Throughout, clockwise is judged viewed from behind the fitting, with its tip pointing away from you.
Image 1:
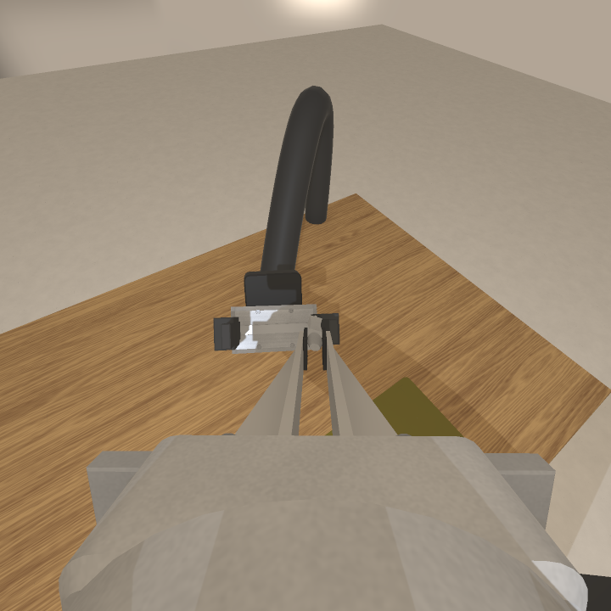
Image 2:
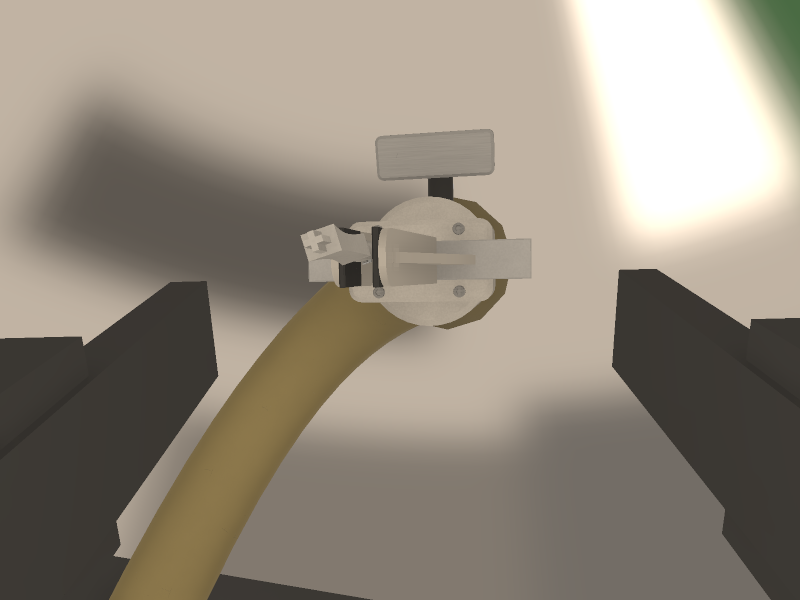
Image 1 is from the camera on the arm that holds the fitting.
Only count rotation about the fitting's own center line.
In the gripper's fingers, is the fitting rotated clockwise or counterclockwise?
Clockwise
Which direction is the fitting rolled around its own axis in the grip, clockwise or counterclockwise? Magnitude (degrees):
Clockwise, 17.0°
